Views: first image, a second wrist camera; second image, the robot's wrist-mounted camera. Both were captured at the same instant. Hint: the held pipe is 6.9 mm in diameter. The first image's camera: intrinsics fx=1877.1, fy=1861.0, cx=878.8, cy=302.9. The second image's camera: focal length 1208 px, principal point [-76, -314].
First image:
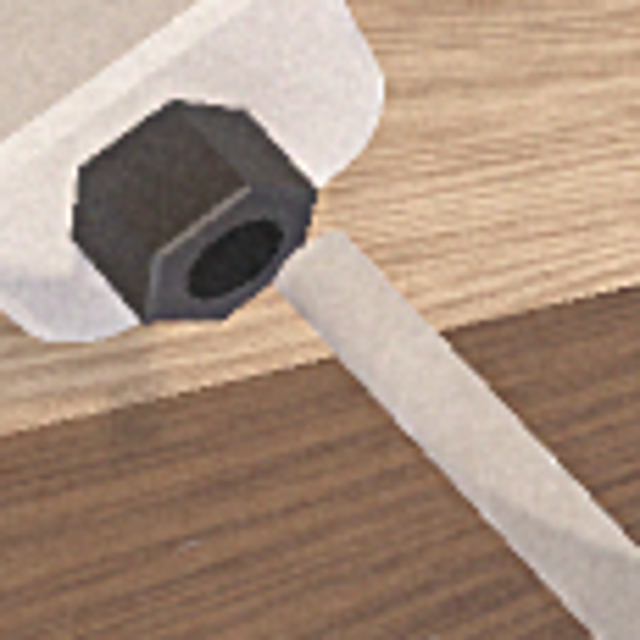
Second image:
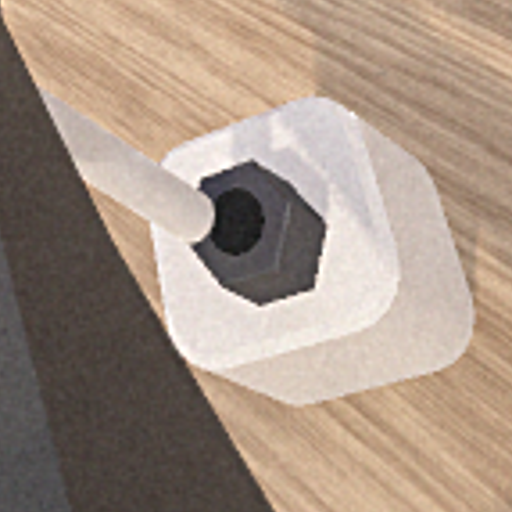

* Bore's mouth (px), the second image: [235, 221]
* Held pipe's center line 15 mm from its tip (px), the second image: [128, 175]
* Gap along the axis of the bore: 3.9 mm
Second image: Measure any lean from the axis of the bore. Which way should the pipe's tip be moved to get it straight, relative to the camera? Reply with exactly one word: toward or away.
away
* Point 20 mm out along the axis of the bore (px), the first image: [388, 434]
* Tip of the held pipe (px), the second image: [192, 217]
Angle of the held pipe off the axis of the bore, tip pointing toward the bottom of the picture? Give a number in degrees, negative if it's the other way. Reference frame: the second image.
3
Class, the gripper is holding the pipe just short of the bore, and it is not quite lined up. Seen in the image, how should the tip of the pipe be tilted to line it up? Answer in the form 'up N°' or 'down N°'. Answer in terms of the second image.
up 3°
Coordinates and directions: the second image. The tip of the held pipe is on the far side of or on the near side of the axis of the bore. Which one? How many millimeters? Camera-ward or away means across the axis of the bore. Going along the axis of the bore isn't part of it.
3.8 mm to the far side
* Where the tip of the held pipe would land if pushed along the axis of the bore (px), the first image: [282, 229]
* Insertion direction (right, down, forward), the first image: [-0.68, -0.69, 0.26]
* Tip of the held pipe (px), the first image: [311, 261]
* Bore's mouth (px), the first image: [235, 259]
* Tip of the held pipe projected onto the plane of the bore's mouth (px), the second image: [207, 225]
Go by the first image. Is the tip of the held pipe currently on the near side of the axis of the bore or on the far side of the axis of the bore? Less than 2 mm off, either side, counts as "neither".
neither
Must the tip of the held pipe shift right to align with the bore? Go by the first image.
No
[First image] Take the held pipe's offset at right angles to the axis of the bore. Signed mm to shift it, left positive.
4.4 mm
